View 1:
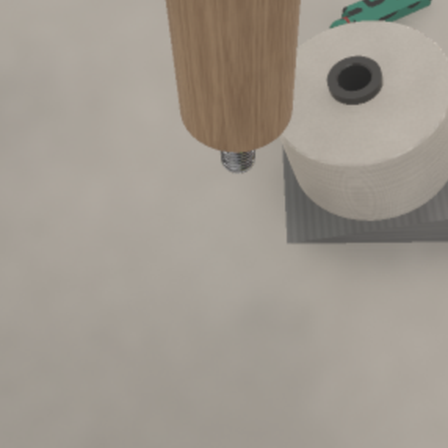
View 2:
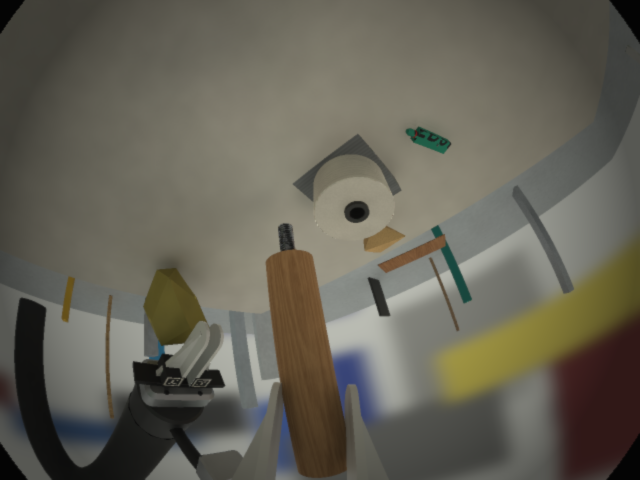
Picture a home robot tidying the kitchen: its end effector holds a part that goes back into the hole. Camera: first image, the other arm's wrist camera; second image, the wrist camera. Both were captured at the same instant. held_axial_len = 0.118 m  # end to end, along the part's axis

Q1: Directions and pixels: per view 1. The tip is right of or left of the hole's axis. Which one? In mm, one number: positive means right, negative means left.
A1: -33.7

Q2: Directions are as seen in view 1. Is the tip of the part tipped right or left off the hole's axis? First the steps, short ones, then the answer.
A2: Tip at [238, 159]
30 mm back along its center line: [235, 76]
If it were straight, that would be at [195, 77]
The difference has a component of 38.6 px right
At about 5.06 px/mm, that's 38.6 / 5.06 = 7.6 mm
Its tail end leans asin(7.6 / 30) = 15° that way, so its tip points left
Answer: Left

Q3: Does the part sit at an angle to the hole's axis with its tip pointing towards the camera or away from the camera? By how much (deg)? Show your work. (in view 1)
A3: If it were straight, the part would be seen about 38° from end-on
It's seen about 33° from end-on
Its tail end leans 38 - 33 = 5° towards the camera, so its tip points away from the camera
Answer: 5° away

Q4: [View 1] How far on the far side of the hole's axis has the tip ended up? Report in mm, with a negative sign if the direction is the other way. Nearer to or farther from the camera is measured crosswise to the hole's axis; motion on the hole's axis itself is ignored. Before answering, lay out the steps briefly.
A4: View 1: tip at [238, 159], hole at [354, 76]
View 2: tip at [285, 226], hole at [357, 213]
Let g be the gap along the axis, d the offset away from view 1's camera, and s the offset to the right in view 1
s ≈ -33.7 mm
In view 1 it looks -12.1 mm out along the axis: 0.66 g + 0.75 d + 0.1 s = -12.1
In view 2 it looks -1.6 mm out along the axis: 0.66 g - 0.46 d + 0.59 s = -1.6
Solving: g = 12.1 mm, d = -22.3 mm
Answer: -22.3

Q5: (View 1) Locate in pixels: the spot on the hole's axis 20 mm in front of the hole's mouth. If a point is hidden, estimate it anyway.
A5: [341, 23]

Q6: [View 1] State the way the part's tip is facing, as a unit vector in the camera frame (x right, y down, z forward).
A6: [-0.04, 0.59, 0.80]

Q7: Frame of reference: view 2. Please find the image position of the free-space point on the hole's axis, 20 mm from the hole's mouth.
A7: [362, 238]

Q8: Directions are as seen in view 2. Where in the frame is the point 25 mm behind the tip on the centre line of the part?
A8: [290, 269]

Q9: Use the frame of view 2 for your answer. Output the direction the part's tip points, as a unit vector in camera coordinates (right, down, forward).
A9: [-0.17, -0.84, 0.51]

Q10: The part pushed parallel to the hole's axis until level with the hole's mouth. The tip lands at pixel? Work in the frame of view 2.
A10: [286, 212]

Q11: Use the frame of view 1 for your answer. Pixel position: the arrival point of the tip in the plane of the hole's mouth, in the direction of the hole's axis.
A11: [252, 187]

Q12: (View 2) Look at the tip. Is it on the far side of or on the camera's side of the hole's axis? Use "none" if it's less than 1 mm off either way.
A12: Camera's side

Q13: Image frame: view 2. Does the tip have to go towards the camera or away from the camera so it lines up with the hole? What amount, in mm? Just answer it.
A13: 4.1 mm away
